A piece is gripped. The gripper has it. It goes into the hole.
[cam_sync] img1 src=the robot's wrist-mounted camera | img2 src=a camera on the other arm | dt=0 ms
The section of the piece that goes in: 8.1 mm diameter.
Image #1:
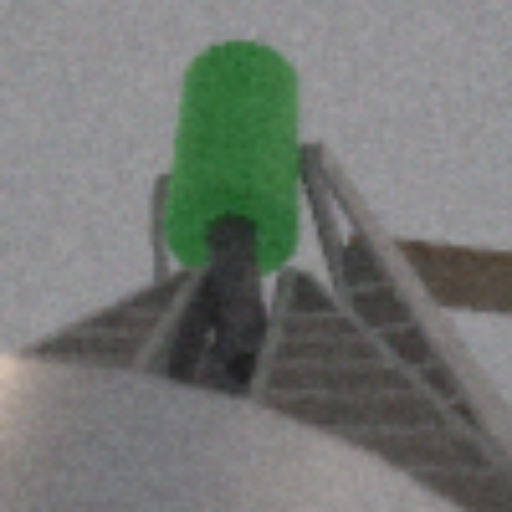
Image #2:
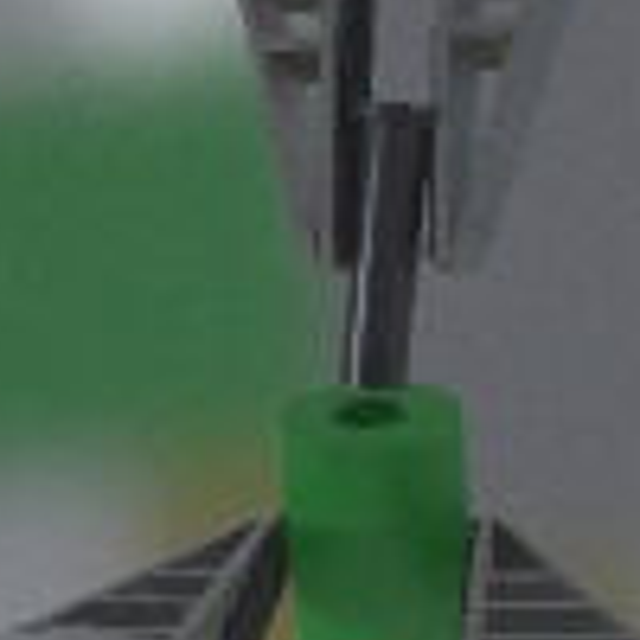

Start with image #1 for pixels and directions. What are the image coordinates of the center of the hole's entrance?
(231, 235)
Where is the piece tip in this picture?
(231, 240)
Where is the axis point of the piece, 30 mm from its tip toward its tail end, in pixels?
(244, 354)
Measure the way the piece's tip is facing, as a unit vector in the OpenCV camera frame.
[-0.17, -0.50, 0.85]
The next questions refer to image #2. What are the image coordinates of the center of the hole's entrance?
(369, 412)
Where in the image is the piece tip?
(372, 382)
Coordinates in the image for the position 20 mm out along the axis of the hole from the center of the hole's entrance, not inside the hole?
(357, 248)
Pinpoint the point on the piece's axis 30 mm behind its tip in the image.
(398, 130)
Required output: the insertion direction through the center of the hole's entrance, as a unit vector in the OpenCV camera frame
[0.03, 0.94, 0.33]
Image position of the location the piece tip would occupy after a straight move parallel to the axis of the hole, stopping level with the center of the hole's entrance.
(374, 407)
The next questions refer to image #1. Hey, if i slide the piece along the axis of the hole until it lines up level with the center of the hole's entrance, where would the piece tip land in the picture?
(232, 228)
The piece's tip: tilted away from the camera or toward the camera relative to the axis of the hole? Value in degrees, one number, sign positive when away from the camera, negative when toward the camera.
11
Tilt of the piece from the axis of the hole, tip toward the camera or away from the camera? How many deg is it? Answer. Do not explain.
Away, 11°
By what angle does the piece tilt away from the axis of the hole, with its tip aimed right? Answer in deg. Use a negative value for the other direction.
-5
